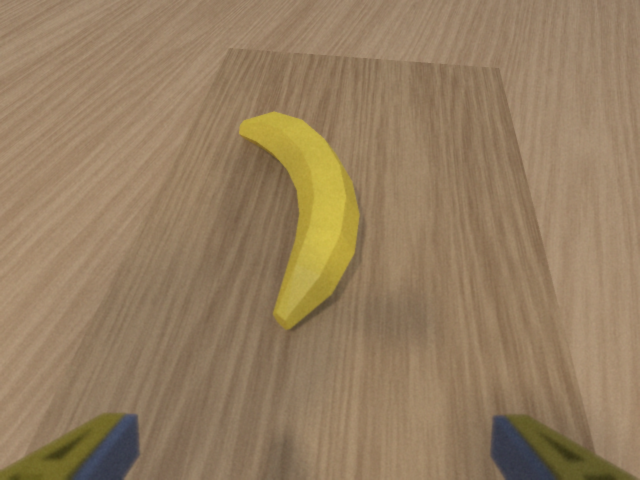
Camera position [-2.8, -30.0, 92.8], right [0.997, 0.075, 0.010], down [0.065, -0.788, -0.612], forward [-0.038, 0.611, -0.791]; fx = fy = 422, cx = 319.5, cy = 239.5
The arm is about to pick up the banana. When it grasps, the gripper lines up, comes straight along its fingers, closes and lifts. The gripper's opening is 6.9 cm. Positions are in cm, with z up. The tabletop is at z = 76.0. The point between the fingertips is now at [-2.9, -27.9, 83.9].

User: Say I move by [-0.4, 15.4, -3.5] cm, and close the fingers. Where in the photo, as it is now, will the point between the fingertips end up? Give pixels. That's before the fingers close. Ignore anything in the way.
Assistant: [333, 112]

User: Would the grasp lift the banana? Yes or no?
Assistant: No
